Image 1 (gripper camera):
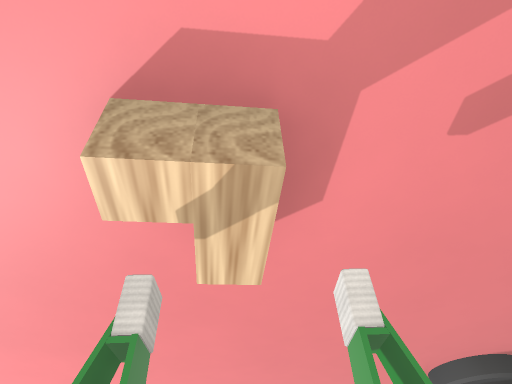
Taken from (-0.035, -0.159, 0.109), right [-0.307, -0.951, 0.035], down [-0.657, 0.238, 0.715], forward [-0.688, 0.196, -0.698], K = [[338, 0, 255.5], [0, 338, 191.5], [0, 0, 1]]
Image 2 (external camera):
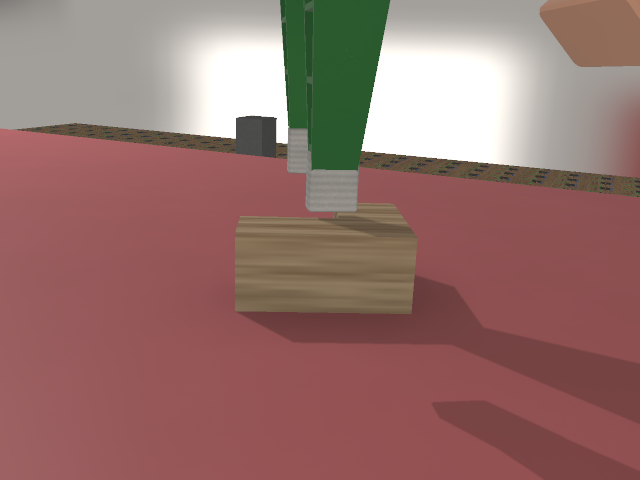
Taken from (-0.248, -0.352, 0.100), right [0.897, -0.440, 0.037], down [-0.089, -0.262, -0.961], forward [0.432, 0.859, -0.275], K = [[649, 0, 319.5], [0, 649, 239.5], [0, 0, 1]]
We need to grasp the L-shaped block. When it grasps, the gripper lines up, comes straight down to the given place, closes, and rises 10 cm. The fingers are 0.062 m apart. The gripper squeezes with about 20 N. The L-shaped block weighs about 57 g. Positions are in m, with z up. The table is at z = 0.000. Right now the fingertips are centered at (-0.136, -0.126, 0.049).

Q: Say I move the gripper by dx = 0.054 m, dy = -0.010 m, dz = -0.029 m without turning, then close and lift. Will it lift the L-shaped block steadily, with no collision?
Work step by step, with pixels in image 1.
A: Open fingertips: (111, 101) and (323, 98)
Their height above the table: 0.020 m
Way in: clear.
Between the pads: nothing. They close 0.004 m to the side of it.
Answer: No
